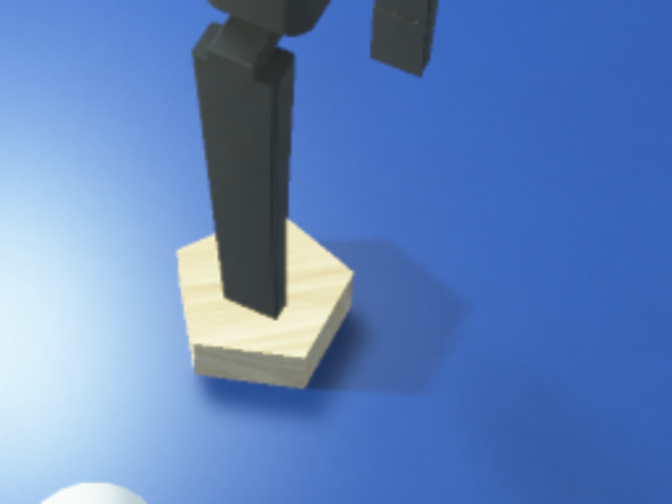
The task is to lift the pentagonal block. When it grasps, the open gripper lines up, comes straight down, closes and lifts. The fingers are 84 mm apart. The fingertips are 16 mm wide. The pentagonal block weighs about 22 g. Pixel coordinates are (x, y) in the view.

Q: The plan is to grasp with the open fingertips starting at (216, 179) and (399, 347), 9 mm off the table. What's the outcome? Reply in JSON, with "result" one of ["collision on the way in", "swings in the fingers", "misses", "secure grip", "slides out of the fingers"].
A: {"result": "secure grip"}
